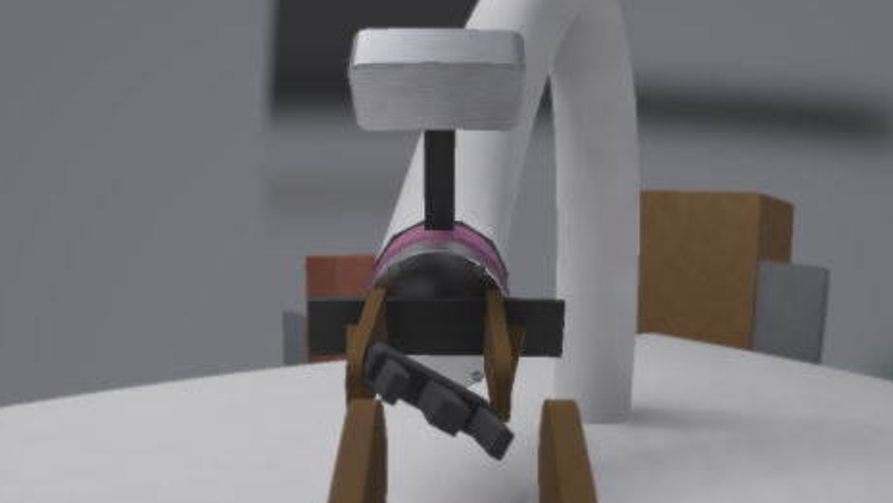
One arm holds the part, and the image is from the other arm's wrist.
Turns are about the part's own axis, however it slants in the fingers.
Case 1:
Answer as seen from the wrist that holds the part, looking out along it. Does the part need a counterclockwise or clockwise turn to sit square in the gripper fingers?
Clockwise
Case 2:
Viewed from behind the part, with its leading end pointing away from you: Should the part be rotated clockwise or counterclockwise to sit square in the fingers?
Clockwise
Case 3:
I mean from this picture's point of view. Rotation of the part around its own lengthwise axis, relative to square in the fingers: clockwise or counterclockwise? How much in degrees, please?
Clockwise, 29°
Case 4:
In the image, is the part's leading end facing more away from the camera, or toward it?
Toward
